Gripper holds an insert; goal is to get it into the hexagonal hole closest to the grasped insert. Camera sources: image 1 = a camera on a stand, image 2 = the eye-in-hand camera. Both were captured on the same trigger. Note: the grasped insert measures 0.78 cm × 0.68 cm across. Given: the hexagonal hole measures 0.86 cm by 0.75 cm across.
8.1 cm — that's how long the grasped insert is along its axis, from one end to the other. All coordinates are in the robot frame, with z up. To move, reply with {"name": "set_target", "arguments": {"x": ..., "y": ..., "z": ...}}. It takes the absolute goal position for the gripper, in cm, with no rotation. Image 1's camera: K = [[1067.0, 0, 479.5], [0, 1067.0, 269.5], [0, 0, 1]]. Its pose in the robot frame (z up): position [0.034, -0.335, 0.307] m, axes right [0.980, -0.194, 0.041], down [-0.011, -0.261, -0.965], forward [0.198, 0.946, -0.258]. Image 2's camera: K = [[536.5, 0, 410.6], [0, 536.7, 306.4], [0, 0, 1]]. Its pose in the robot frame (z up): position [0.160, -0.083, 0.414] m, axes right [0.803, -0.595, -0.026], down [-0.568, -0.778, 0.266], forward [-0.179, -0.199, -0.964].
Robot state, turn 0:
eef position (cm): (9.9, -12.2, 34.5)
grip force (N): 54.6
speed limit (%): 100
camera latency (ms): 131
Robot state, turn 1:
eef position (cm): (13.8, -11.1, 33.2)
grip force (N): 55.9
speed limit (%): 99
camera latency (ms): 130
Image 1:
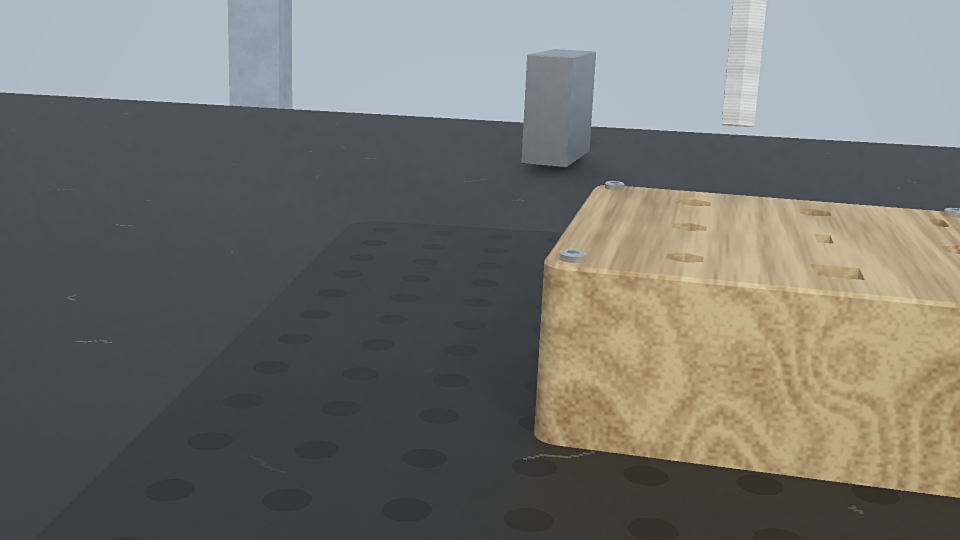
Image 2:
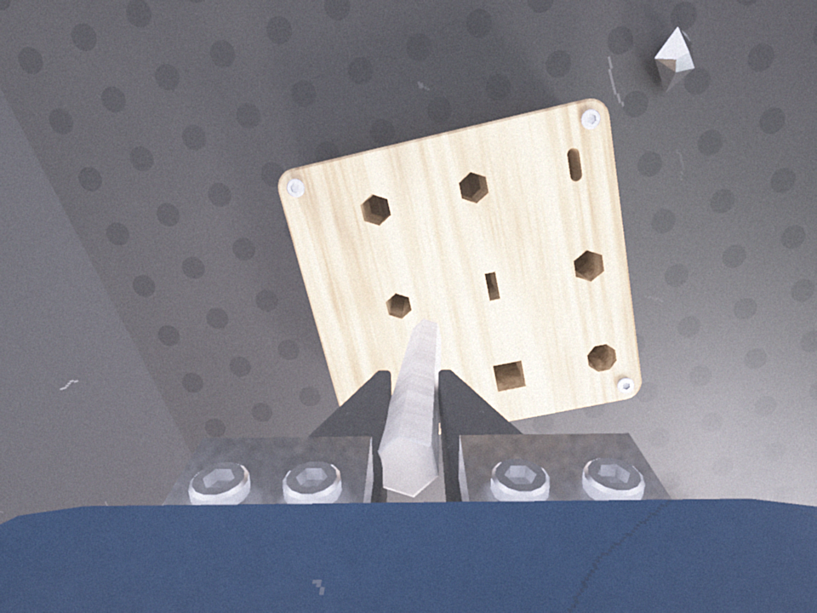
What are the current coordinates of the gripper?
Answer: (13.8, -11.1, 33.2)
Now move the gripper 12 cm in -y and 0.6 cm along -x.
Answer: {"name": "set_target", "arguments": {"x": 13.2, "y": -23.1, "z": 33.2}}
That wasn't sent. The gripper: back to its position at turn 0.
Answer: {"name": "set_target", "arguments": {"x": 9.9, "y": -12.2, "z": 34.5}}
